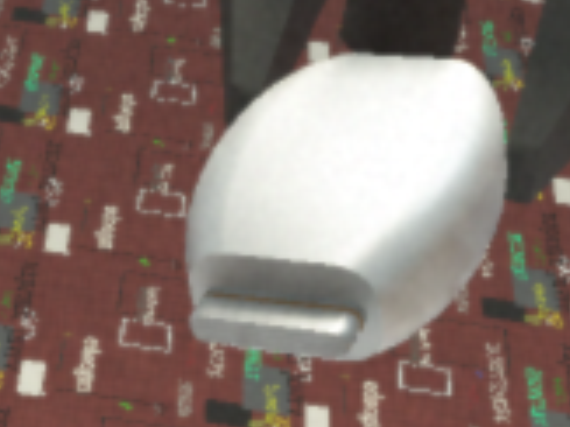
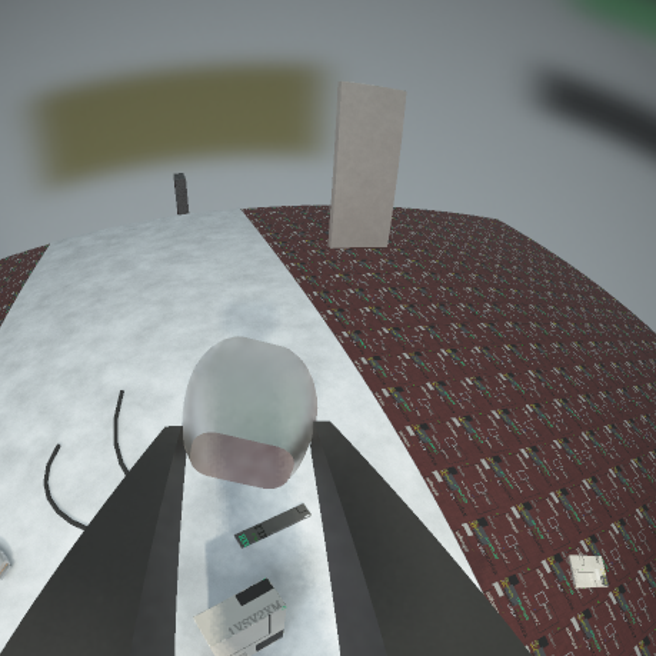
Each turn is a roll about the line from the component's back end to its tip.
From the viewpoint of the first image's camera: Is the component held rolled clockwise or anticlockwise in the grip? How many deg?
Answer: Anticlockwise, 14 degrees

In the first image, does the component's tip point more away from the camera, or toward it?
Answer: Toward

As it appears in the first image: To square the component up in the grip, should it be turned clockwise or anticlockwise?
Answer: Clockwise
